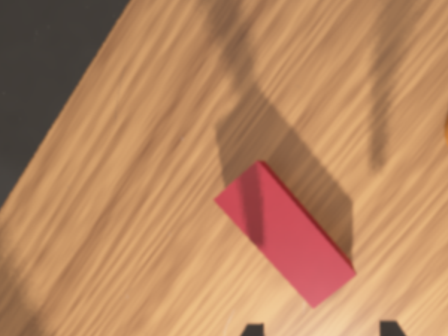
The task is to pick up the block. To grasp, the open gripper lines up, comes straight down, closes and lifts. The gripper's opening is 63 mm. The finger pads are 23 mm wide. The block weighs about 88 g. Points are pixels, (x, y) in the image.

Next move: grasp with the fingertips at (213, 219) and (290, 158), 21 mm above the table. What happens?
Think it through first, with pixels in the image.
Way in: clear.
The fingers overlap it by 7 mm from their tips.
Width at the pads: 36 mm
Once gripped, the pads press on it head-on.
Weight: about 88 g
Center of mass: (288, 233), 39 mm horizontally from the middle of where it's gripped
The pads can hold that.
Answer: It's held firmly, and lifts cleanly.
